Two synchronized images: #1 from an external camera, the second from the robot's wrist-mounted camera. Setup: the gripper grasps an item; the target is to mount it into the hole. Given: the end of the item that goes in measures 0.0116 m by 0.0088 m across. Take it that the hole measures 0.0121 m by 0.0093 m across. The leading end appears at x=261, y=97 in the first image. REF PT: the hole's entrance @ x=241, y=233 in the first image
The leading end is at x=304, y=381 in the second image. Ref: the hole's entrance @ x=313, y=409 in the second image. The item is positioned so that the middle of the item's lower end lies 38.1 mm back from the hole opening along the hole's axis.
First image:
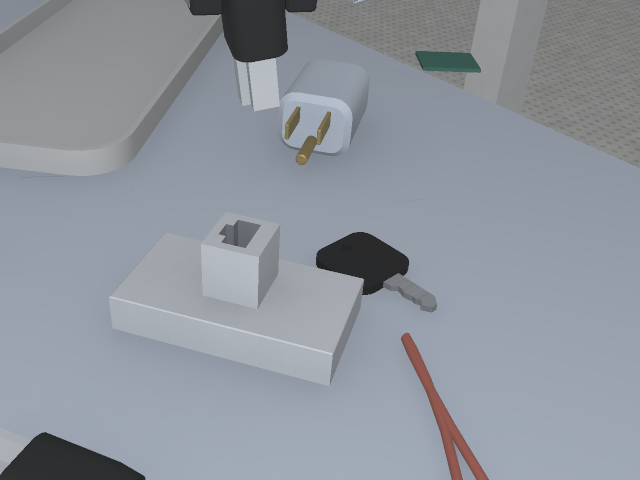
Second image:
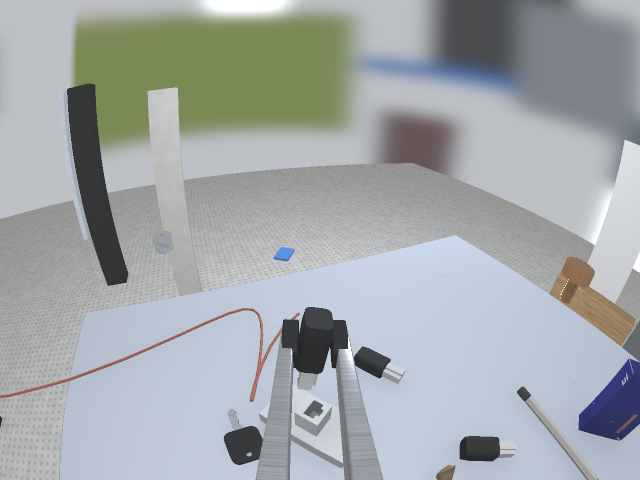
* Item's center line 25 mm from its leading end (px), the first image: x=251, y=4
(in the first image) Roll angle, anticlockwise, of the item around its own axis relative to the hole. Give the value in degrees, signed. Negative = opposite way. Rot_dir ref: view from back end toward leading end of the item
34
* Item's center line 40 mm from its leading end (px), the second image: x=318, y=320
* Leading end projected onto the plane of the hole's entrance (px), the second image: x=303, y=415
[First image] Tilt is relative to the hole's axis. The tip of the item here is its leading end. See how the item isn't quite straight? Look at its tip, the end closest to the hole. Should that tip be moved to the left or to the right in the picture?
Left
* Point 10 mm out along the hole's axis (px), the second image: x=314, y=401
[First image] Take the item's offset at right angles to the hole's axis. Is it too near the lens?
No
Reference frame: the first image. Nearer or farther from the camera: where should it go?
nearer
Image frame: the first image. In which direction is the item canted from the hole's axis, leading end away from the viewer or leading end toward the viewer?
Away
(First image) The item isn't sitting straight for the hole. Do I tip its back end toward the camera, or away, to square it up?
Away
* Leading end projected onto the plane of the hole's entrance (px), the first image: x=258, y=222
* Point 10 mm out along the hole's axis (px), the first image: x=241, y=202
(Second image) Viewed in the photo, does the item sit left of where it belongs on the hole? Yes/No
Yes
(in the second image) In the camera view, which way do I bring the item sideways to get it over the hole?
To the right
